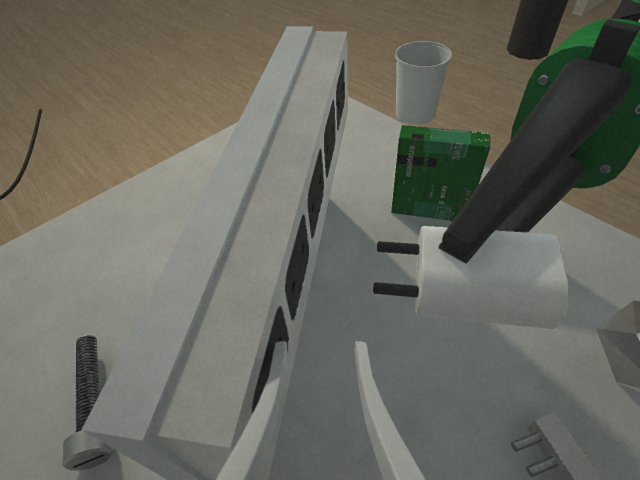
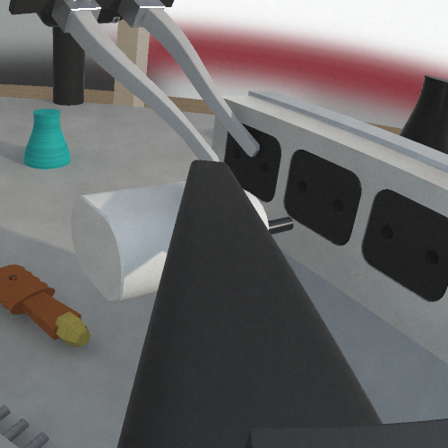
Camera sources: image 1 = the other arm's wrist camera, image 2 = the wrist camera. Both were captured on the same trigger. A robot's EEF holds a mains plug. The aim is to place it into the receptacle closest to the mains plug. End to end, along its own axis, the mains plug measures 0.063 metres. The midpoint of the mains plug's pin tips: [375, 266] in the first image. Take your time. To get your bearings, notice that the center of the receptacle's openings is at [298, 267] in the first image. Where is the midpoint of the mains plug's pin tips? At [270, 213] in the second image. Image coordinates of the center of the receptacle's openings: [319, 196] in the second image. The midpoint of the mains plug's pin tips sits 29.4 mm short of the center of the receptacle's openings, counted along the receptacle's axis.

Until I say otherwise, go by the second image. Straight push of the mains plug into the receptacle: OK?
Not yet. Twist the mains plug 3.8° clockwise, as seen from its back end. Shift the mains plug 2.0 mm toward the top of the picture and 3.4 mm away from the viewer. Then push it straight in.

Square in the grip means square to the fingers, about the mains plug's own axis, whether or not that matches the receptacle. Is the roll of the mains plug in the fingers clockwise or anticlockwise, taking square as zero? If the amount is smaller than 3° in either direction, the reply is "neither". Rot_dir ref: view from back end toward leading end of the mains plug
Anticlockwise
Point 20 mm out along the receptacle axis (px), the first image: [349, 272]
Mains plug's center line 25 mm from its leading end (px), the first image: [442, 271]
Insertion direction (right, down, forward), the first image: [-0.99, -0.09, 0.15]
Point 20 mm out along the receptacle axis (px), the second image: [282, 204]
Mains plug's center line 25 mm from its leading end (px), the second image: [209, 225]
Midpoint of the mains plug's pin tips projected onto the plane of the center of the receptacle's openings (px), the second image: [327, 200]
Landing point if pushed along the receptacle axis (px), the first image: [300, 259]
